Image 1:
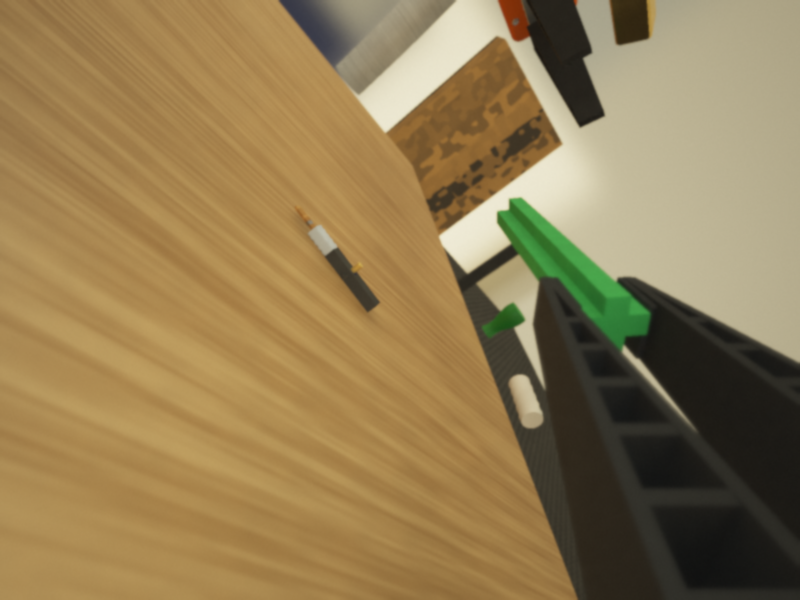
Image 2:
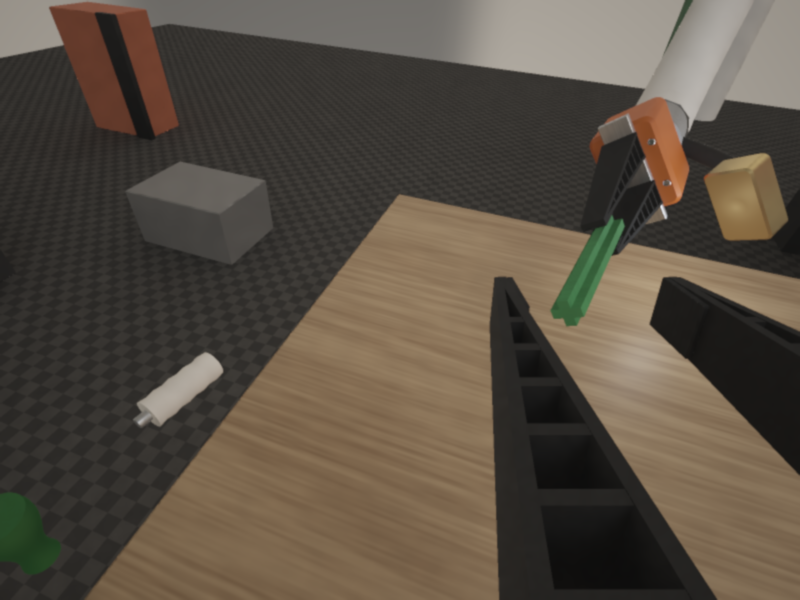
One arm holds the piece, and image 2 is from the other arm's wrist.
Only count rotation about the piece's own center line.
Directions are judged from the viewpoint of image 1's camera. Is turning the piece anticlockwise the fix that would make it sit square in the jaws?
no
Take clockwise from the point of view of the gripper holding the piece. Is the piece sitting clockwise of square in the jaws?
no
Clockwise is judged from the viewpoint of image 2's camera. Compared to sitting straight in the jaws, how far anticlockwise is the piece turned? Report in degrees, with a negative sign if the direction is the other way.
-5
